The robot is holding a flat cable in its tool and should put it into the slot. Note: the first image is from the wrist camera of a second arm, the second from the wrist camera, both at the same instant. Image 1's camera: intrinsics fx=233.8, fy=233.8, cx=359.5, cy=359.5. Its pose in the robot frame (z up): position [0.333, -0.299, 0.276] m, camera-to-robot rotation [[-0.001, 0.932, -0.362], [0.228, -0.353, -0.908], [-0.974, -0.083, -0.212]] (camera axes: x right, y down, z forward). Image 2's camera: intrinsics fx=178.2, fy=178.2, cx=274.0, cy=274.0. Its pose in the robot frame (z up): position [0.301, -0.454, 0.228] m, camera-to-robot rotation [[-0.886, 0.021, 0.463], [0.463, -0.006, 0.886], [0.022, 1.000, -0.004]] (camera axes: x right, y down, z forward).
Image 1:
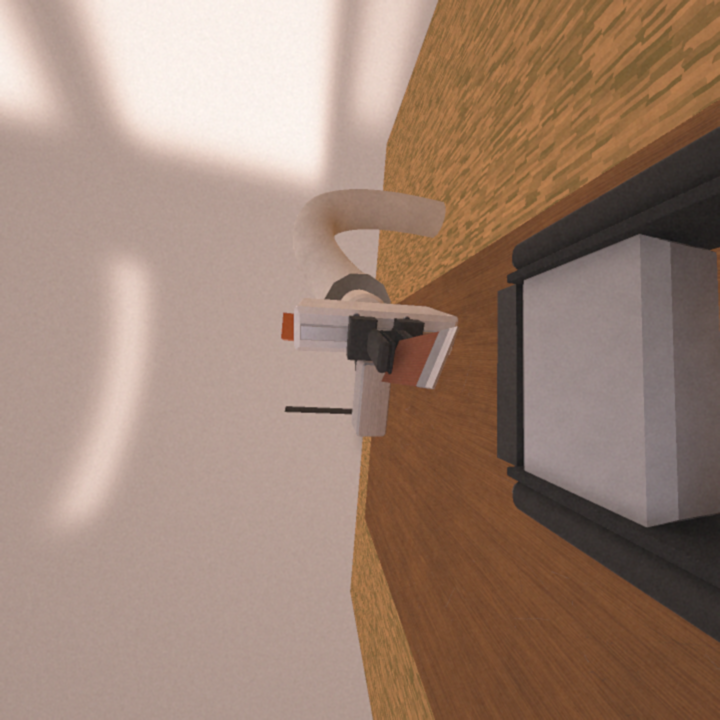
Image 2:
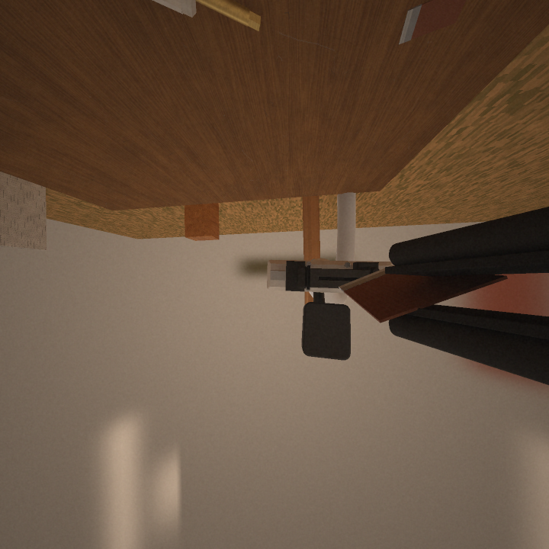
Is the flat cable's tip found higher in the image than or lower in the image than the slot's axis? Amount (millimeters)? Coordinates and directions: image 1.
Higher, 5 mm

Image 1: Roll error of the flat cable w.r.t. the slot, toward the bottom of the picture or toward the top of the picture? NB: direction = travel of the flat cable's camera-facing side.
Up

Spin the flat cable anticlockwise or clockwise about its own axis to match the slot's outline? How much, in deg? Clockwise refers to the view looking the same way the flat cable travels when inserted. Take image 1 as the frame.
Clockwise, 25.2 degrees

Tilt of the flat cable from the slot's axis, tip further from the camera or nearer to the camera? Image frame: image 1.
Further

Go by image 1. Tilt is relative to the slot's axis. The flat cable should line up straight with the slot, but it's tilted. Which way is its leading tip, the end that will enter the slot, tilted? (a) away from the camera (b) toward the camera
a

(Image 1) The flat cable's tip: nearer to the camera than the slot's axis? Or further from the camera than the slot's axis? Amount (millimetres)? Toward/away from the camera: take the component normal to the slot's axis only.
Further, 2 mm

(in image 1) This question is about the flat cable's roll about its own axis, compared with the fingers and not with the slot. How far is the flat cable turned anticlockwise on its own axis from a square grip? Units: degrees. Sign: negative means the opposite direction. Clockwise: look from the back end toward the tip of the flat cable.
25.2
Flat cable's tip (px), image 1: (446, 357)
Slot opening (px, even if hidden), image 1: (518, 373)
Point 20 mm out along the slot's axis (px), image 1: (460, 372)
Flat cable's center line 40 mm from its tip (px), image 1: (394, 360)
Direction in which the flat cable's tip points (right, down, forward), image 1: [0.31, -0.03, -0.95]
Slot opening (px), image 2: (339, 278)
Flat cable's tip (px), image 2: (365, 277)
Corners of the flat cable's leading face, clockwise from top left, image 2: (338, 286), (392, 265), (392, 267), (339, 288)
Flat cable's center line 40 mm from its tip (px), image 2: (425, 296)
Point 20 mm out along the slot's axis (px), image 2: (347, 280)
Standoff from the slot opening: 30 mm
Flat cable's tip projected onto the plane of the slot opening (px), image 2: (348, 276)
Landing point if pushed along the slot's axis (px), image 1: (525, 350)
